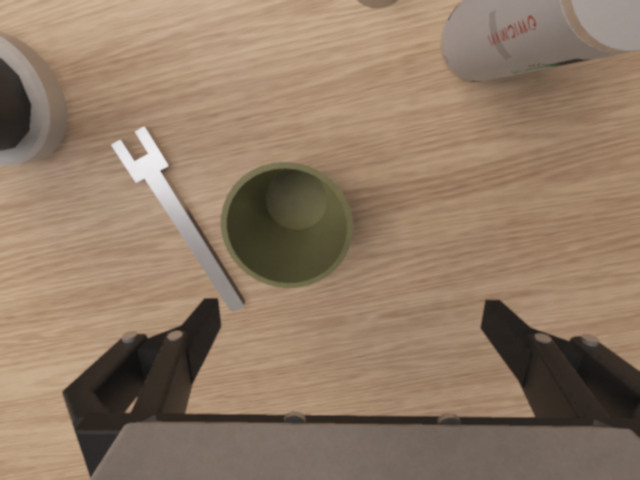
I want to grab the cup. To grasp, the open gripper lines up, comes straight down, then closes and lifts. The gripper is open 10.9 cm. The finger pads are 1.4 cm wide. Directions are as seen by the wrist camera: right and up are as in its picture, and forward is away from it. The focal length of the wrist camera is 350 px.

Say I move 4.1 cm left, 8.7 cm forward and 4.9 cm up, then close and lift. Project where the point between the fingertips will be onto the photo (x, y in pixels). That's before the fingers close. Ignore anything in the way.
[277, 212]

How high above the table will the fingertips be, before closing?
4.5 cm

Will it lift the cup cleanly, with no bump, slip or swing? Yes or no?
Yes

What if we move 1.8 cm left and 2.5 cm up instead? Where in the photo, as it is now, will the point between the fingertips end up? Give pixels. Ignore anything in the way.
[306, 254]

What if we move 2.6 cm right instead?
[412, 313]

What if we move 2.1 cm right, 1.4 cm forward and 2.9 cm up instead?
[393, 243]

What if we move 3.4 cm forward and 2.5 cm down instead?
[344, 348]

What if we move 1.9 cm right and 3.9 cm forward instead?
[379, 297]

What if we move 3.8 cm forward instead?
[344, 298]

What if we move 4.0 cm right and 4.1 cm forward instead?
[419, 297]

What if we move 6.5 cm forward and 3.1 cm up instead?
[341, 240]
